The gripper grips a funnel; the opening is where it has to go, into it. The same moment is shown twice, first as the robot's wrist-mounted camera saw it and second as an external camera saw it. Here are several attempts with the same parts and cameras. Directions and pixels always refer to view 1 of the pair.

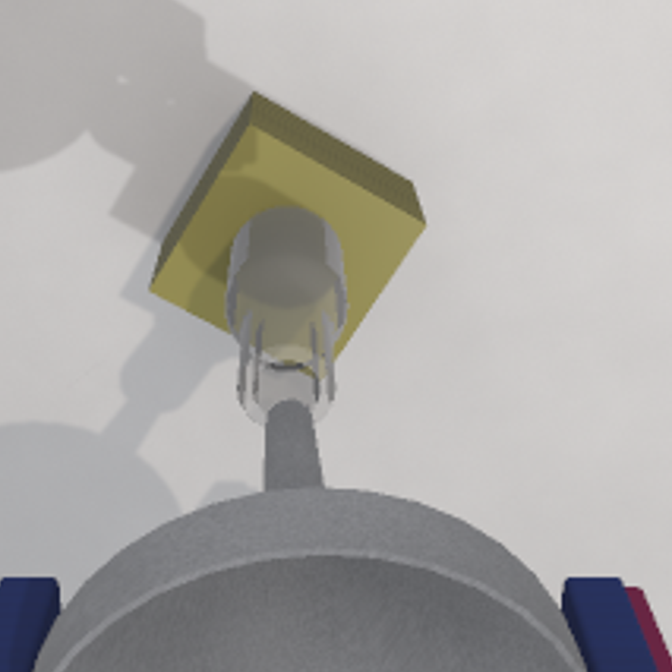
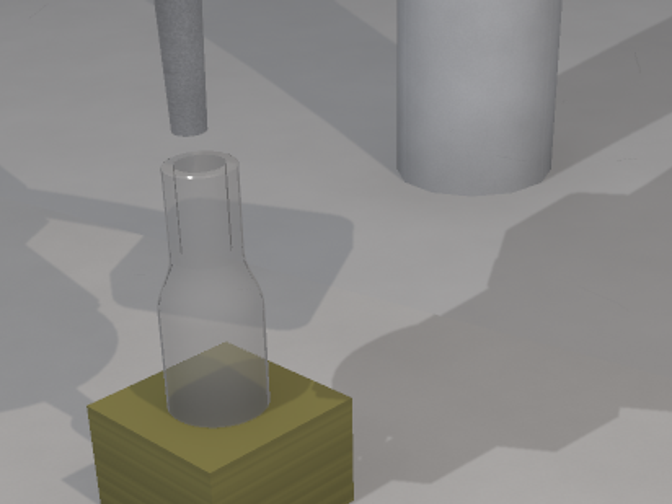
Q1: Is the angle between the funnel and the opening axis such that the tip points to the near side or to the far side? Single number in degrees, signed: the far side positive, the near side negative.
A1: 0
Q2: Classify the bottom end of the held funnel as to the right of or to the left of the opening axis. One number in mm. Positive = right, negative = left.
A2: 1
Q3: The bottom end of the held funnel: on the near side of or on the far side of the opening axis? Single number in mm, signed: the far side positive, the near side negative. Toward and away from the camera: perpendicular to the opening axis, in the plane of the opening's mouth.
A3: 2
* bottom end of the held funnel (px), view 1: (289, 420)
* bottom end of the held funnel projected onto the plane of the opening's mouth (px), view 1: (289, 397)
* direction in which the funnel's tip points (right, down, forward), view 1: [-0.05, -0.31, 0.95]

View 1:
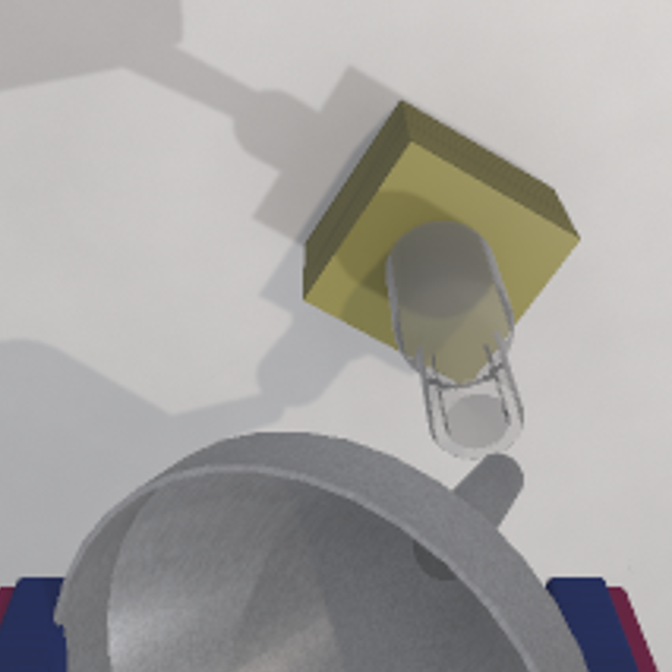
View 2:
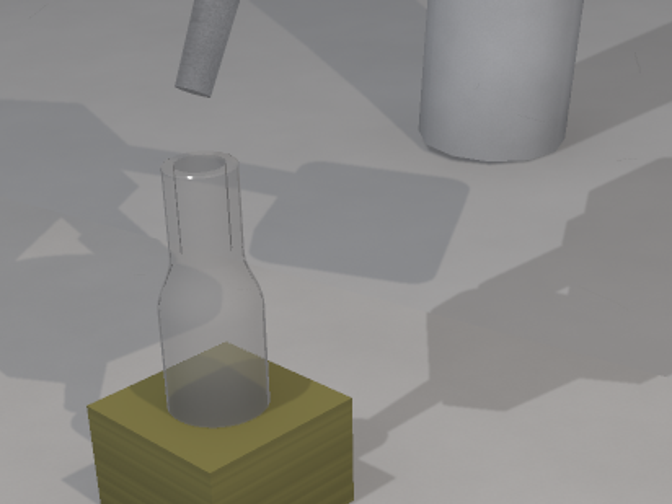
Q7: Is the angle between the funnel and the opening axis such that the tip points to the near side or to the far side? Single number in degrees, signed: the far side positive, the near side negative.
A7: 20
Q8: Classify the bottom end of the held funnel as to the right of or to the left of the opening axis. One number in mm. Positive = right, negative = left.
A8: 2
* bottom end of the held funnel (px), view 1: (500, 476)
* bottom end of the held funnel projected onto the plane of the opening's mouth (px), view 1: (486, 419)
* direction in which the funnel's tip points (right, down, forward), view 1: [0.45, -0.14, 0.88]

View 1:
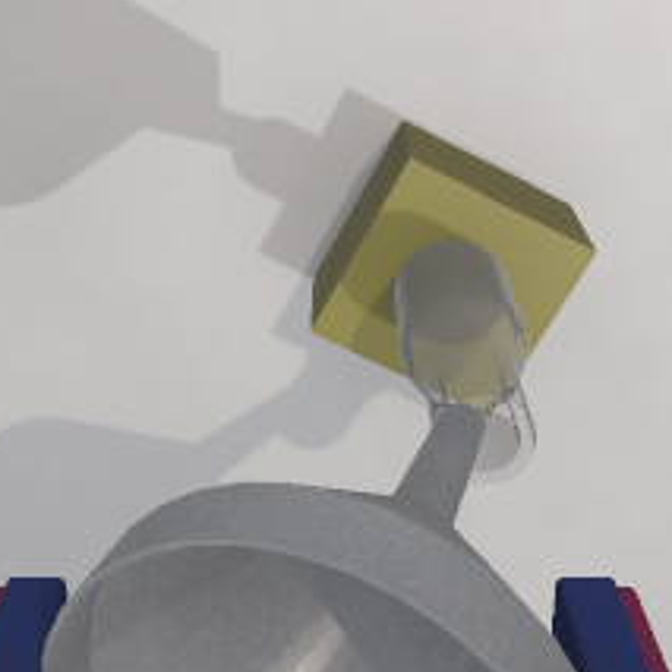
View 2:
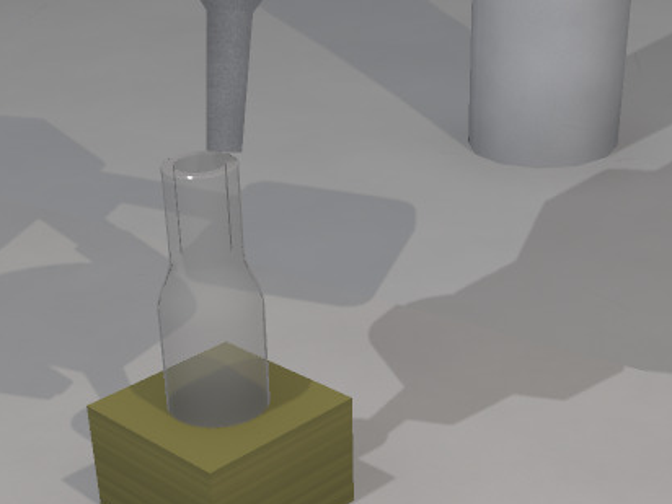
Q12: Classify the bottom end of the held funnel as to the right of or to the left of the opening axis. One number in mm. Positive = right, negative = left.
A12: -3
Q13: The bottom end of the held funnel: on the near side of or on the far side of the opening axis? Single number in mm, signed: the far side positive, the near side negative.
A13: -5
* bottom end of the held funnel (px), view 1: (462, 424)
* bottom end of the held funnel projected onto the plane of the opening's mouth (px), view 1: (461, 419)
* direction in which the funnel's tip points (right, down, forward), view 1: [0.35, -0.31, 0.88]

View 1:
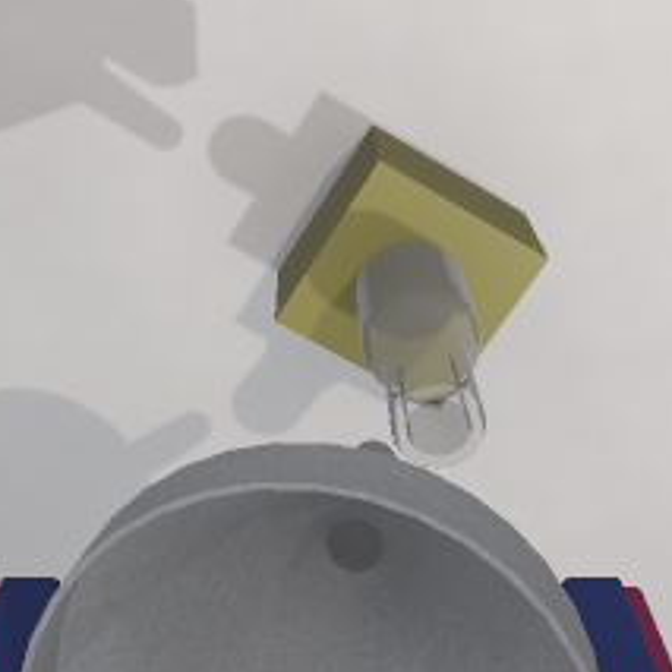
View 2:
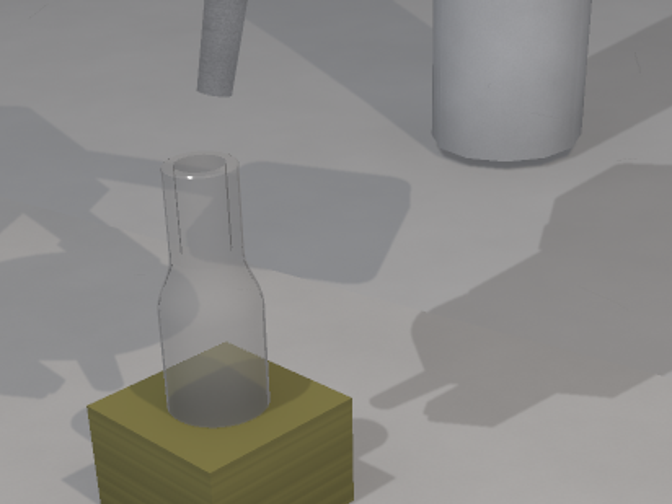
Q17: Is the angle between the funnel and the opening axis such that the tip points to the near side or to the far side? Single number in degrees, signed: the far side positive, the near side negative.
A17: 10
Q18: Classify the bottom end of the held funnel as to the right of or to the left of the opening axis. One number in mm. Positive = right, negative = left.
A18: -12
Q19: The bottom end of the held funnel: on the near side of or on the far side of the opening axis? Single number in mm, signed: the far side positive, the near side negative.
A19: -2
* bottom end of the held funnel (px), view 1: (374, 462)
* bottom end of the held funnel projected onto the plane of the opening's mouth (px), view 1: (370, 425)
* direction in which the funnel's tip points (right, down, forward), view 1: [0.15, -0.16, 0.98]

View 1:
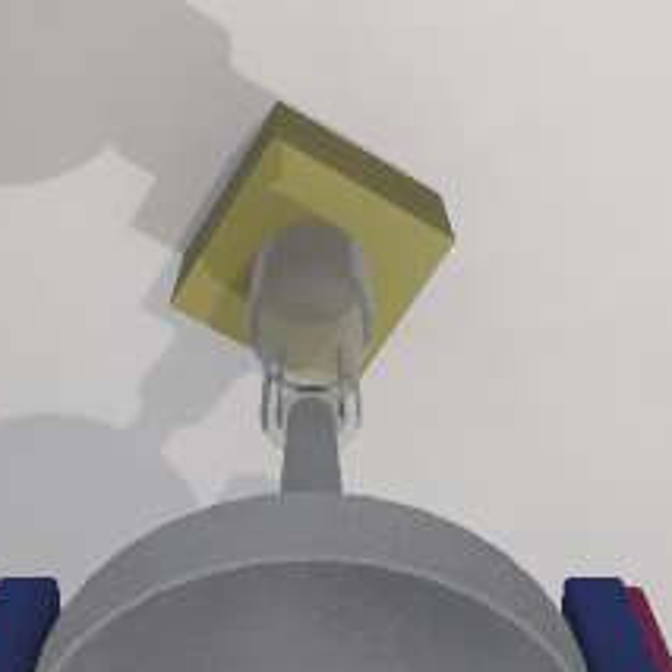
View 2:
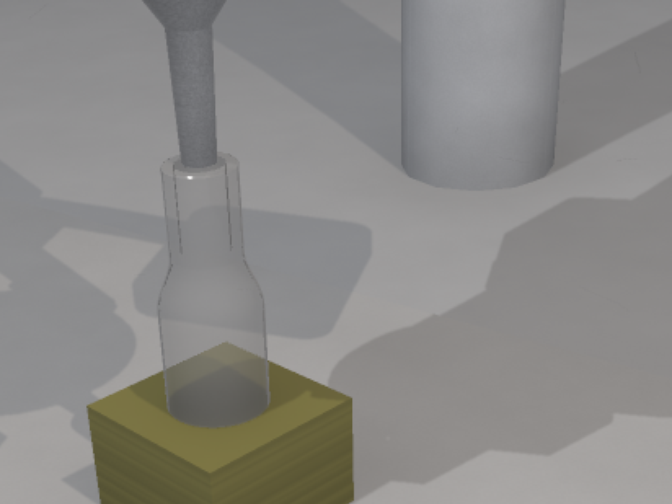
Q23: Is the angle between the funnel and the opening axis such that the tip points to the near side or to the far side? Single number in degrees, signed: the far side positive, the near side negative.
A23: 0
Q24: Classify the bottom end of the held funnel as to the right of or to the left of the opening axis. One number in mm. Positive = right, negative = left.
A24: 0
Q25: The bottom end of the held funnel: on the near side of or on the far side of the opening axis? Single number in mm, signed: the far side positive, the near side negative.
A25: 0
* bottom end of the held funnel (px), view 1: (311, 417)
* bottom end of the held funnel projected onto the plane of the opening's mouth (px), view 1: (311, 416)
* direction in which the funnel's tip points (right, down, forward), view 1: [0.00, -0.32, 0.95]
